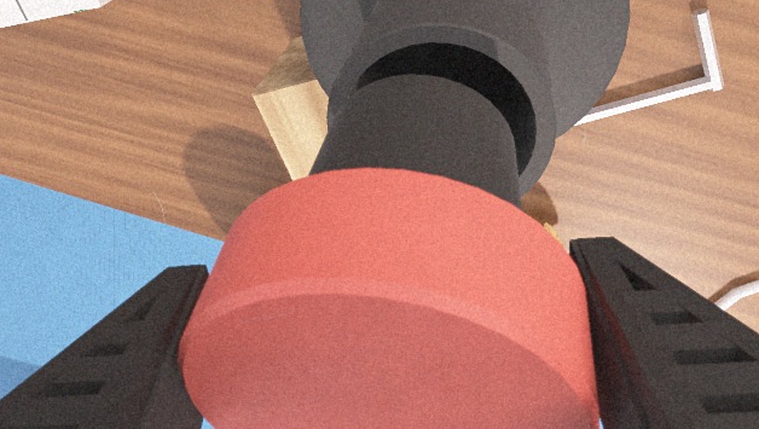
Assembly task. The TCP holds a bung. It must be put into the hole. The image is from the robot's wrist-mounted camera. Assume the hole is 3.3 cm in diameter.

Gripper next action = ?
Swing the bung's rear end 2° left and 9° toward the camera, pivoting on its leading end. Shift the bung 2 mm right. Then guide it straight in.
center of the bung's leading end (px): (420,151)
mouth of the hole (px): (437,132)
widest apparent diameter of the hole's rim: 193 px
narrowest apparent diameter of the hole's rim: 165 px
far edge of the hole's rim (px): (421,207)
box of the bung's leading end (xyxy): [329, 74, 514, 216]
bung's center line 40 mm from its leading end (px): (384,377)
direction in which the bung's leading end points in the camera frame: [0.17, -0.63, 0.76]
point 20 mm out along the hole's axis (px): (424,200)
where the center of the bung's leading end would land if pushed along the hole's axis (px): (425,128)
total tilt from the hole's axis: 9°
